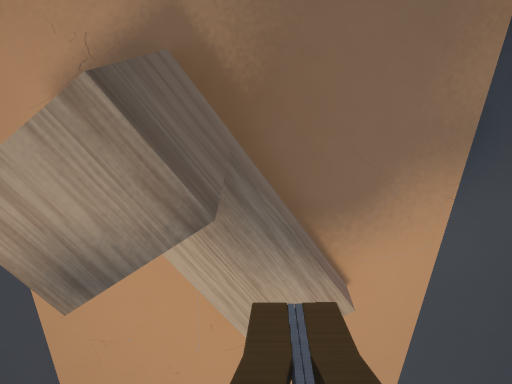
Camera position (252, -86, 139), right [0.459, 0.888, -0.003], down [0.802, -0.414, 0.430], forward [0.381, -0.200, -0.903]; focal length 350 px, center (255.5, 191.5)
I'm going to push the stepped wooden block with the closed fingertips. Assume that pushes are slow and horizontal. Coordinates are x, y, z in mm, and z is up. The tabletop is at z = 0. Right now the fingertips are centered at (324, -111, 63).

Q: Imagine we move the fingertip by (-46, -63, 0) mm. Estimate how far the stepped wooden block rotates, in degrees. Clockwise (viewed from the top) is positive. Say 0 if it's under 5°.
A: 13

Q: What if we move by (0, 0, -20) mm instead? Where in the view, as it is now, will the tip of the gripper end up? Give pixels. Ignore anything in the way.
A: (288, 270)

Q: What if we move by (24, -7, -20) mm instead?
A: (299, 323)

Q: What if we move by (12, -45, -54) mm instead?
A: (206, 278)

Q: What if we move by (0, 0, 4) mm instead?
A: (296, 324)

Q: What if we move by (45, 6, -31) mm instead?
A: (344, 327)
